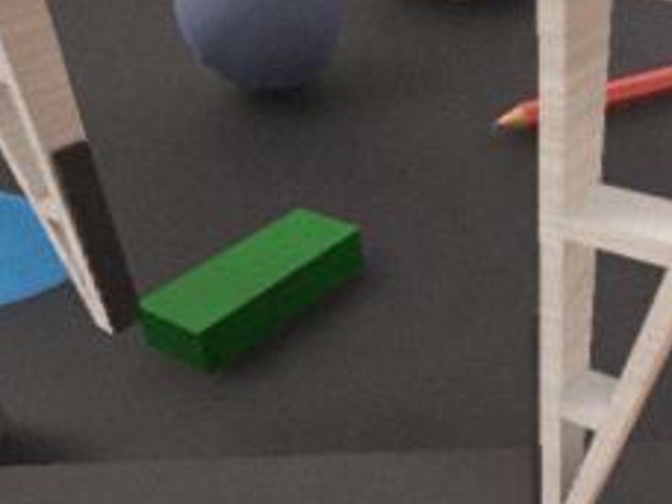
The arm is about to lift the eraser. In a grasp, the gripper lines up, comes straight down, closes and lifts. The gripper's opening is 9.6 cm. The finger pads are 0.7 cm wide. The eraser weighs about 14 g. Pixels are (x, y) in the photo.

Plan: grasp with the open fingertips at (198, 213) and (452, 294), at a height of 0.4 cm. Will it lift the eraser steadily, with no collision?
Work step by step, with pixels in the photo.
Way in: clear.
The fingers overlap it by 0.9 cm from their tips.
Width at the pads: 2.2 cm
Once gripped, the pads press on it head-on.
Weight: about 14 g
Center of mass: (258, 283), 2.4 cm horizontally from the middle of where it's gripped
The pads can hold that.
Answer: Yes
